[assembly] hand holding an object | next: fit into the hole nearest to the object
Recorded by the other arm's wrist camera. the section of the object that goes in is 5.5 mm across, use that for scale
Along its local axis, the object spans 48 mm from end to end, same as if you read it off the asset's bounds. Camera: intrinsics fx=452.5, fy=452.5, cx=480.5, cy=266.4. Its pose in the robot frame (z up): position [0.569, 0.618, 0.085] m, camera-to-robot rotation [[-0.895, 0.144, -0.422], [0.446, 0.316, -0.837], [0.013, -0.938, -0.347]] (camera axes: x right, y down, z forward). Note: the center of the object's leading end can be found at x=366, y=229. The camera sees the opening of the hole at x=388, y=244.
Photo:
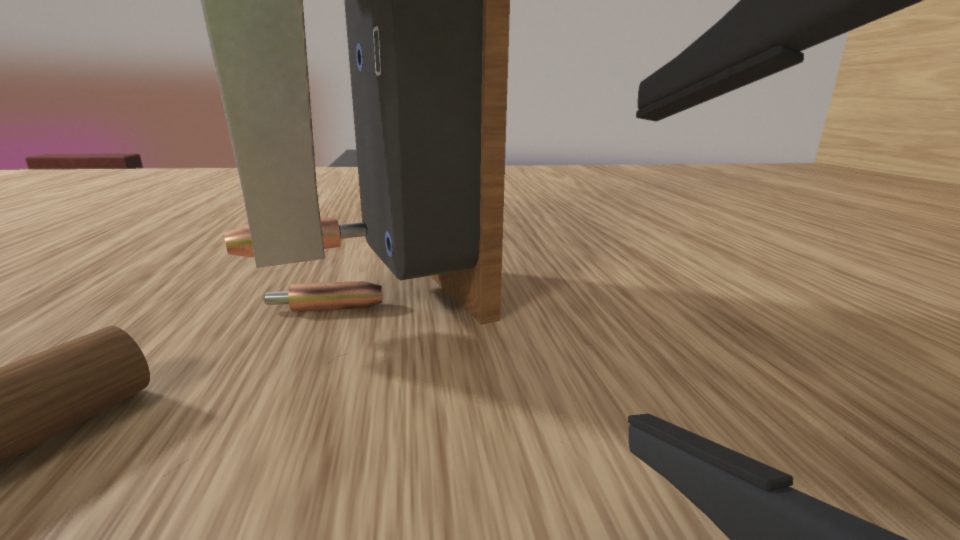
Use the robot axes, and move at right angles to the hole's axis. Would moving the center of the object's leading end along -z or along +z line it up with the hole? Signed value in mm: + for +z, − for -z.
-6.0

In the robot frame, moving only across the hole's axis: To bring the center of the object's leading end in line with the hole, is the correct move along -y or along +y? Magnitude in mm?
+y, 3.9 mm

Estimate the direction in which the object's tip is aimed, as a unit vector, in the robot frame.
[-1.00, -0.01, -0.01]

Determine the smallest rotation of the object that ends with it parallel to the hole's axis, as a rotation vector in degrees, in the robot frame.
[0, 1, -1]

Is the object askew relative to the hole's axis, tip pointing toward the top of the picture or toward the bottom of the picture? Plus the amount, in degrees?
0 deg

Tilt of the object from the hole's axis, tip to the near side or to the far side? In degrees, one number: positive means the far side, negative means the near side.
+1
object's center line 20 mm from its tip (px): x=312, y=234
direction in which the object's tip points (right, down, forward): [0.89, -0.14, 0.44]
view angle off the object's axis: 77 deg

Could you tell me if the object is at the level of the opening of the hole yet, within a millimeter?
no
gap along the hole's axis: 7.4 mm
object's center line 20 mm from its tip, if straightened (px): x=312, y=234
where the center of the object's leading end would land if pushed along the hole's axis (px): x=385, y=227
